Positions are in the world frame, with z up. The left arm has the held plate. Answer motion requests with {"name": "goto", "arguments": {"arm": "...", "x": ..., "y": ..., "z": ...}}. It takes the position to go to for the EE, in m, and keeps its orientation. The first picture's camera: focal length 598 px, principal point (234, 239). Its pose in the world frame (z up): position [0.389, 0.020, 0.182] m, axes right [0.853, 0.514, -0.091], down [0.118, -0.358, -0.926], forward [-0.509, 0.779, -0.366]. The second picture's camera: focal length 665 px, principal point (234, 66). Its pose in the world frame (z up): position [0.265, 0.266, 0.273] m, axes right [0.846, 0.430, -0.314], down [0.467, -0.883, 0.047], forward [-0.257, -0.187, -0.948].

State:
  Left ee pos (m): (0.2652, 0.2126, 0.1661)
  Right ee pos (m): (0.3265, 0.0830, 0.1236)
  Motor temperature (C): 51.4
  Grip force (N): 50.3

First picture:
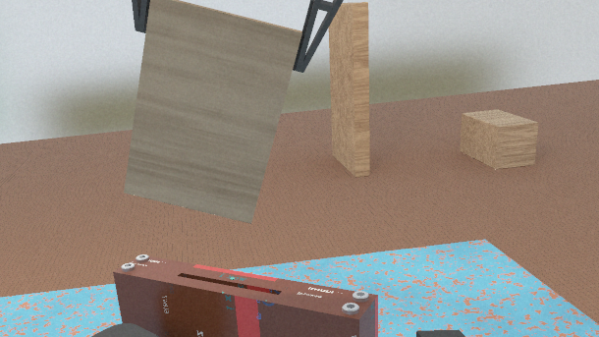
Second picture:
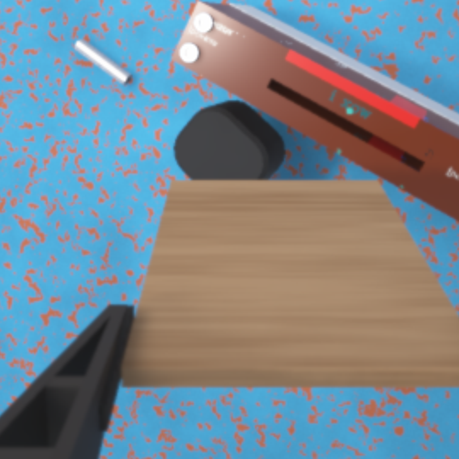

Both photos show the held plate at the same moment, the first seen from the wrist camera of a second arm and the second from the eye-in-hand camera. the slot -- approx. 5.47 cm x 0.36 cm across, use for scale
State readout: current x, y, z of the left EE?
(0.2652, 0.2126, 0.1661)
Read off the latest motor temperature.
51.4 C
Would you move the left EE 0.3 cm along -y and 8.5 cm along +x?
{"name": "goto", "arguments": {"arm": "left", "x": 0.3502, "y": 0.2096, "z": 0.1661}}
